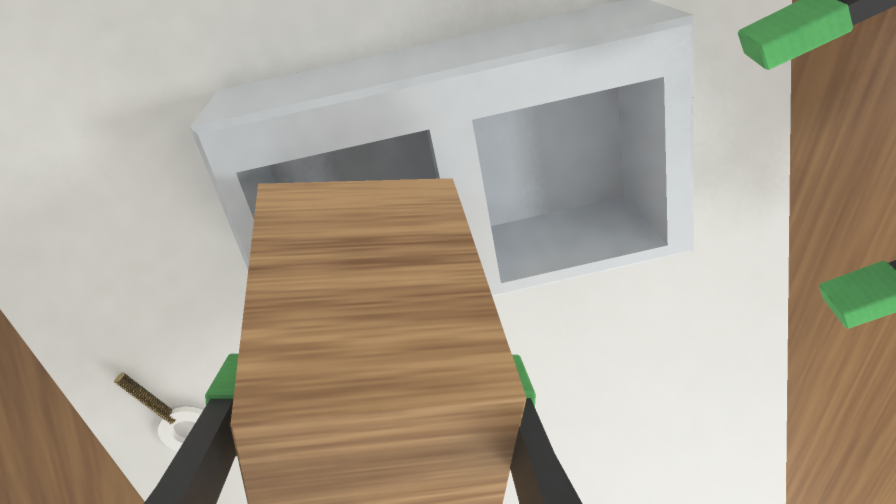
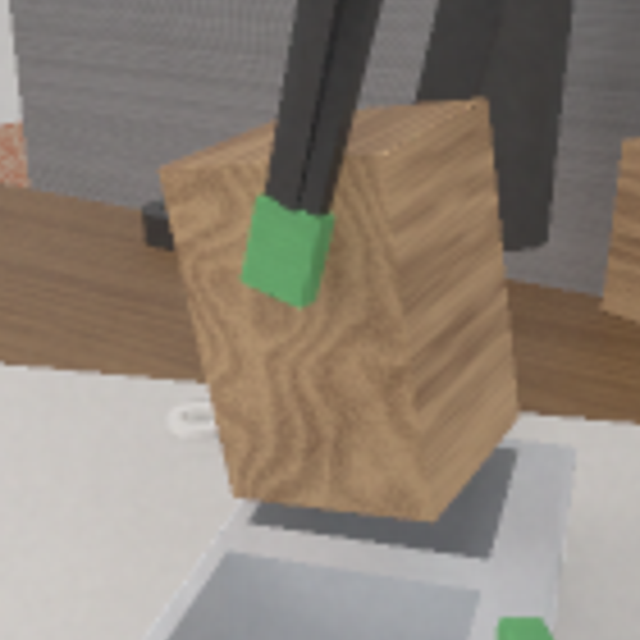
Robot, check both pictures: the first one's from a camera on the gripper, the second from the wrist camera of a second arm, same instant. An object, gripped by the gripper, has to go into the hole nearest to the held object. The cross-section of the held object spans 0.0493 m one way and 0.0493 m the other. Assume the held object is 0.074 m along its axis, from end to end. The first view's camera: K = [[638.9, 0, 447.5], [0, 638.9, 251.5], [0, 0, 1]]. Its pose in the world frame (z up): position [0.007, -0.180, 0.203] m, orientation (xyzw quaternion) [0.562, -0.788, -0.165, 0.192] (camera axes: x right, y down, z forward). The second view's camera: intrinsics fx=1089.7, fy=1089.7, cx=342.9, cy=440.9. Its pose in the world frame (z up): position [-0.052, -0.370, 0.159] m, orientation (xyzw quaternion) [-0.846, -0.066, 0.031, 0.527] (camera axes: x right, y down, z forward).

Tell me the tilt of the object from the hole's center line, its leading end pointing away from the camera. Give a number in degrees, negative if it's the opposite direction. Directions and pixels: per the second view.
-1
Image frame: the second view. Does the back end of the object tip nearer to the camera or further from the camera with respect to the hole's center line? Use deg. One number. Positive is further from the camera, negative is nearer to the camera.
1
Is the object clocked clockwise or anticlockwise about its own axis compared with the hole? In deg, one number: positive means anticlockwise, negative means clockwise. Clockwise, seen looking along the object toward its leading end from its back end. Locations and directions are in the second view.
-14
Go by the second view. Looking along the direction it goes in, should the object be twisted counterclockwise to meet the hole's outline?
Yes.
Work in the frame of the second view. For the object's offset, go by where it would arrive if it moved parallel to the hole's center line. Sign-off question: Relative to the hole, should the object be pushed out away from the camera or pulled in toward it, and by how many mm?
In toward the camera, 1.0 mm
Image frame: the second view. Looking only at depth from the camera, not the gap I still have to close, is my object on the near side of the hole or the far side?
It's on the far side.
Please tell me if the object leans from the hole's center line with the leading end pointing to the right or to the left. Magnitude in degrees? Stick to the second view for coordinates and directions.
10° right
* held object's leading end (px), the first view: [359, 255]
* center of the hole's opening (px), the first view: [358, 236]
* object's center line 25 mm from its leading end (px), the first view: [365, 317]
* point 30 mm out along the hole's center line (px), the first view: [357, 292]
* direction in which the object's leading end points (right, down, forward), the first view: [-0.17, -0.61, 0.77]
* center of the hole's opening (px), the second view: [391, 484]
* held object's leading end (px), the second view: [380, 458]
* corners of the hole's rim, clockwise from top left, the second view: [313, 423], [519, 449], [489, 560], [245, 523]
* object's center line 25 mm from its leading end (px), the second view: [363, 357]
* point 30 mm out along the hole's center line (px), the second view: [396, 363]
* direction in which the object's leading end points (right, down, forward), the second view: [0.16, 0.90, 0.42]
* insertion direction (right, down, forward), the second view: [-0.02, 0.90, 0.44]
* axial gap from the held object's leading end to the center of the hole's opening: 6.0 mm
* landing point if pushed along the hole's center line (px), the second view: [379, 481]
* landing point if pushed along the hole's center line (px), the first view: [359, 245]
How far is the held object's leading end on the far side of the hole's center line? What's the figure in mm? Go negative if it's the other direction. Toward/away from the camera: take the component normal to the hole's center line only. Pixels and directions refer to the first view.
3.0
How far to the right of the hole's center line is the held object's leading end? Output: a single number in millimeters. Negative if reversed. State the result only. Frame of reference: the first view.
0.4
